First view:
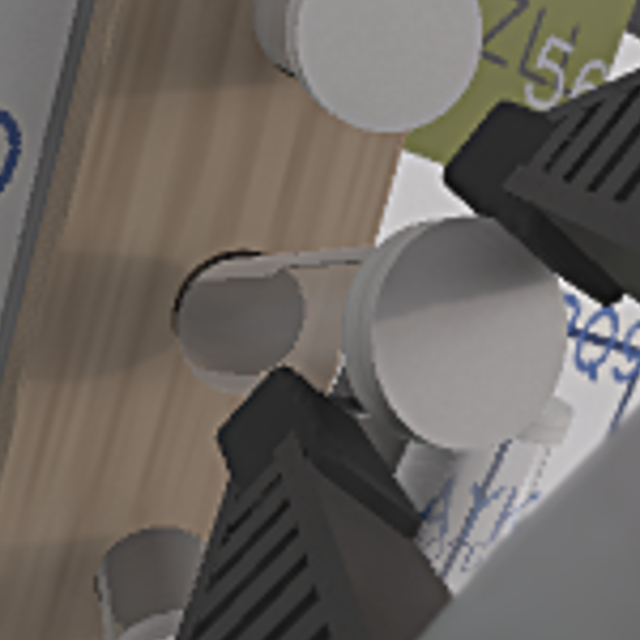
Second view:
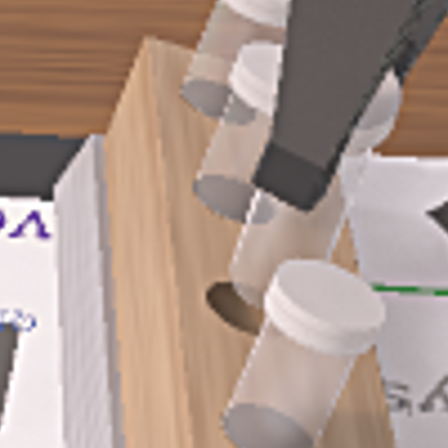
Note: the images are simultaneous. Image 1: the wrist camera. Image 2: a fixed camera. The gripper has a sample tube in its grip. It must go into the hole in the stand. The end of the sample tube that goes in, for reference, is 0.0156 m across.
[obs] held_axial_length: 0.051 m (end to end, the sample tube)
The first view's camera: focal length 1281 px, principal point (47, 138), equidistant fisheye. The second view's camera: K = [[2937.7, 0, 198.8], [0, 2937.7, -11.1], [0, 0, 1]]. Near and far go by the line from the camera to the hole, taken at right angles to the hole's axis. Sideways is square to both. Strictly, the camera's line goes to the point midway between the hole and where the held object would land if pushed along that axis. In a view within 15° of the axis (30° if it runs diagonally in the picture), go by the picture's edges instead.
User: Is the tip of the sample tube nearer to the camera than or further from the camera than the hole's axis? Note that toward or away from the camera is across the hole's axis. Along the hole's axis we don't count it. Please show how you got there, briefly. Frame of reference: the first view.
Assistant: The first view: tip at (237, 326), hole at (239, 315)
The second view: tip at (272, 281), hole at (250, 309)
Let g be the gap along the axis, d the offset away from the first view's camera, and s the offset to the right in the first view
s ≈ -0.8 mm
In the first view it looks 1.0 mm out along the axis: 0.35 g + 0.94 d + 0.01 s = 1.0
In the second view it looks 6.0 mm out along the axis: 0.87 g + 0.24 d - 0.42 s = 6.0
Solving: g = 6.9 mm, d = -1.5 mm
=> nearer

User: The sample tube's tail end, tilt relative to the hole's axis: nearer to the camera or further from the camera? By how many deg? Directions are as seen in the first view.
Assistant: nearer, 9°
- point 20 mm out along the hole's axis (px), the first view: (271, 372)
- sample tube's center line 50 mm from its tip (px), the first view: (470, 333)
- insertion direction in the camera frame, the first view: [-0.03, -0.17, 0.99]
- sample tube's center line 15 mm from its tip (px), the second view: (293, 226)
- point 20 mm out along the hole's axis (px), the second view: (290, 214)
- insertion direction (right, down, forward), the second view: [-0.34, 0.85, 0.40]
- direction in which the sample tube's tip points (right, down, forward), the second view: [-0.21, 0.69, 0.69]
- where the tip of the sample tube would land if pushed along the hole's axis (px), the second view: (258, 313)
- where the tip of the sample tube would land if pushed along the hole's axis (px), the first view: (227, 308)

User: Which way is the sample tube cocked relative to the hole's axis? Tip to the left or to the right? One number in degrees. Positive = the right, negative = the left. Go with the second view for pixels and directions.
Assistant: 2

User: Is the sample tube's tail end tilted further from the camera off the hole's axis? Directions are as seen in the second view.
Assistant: no
